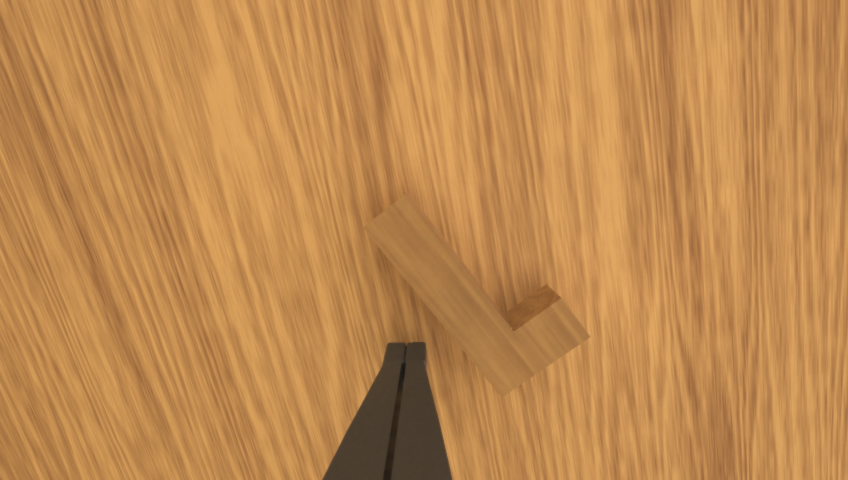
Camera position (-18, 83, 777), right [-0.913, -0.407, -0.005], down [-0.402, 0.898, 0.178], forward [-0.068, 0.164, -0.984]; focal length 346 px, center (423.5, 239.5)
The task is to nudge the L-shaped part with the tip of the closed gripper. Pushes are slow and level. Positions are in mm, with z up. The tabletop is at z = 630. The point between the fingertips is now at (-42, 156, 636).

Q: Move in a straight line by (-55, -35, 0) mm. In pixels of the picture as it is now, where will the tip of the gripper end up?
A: (554, 336)

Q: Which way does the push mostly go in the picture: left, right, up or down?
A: right

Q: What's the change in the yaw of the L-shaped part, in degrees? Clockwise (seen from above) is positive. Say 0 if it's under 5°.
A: -36
